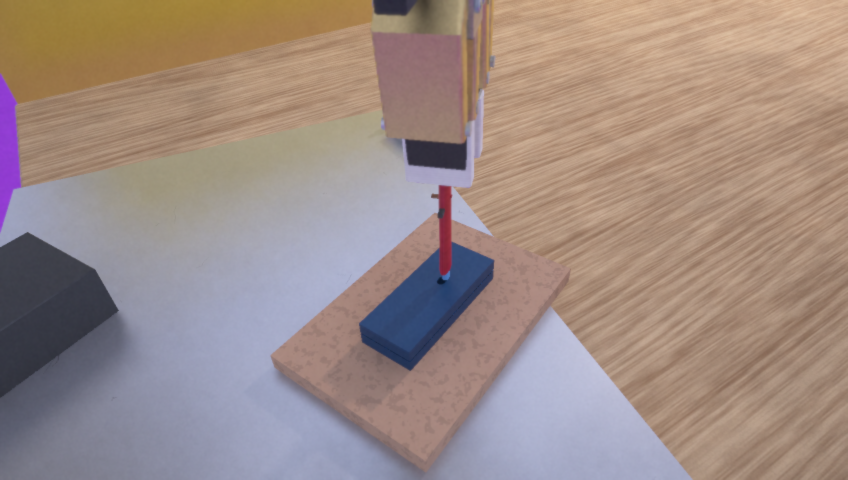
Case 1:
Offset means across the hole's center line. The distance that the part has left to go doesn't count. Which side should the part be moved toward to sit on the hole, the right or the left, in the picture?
left
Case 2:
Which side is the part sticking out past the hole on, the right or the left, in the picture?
right
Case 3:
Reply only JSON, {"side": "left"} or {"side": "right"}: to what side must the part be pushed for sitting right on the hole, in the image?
{"side": "left"}
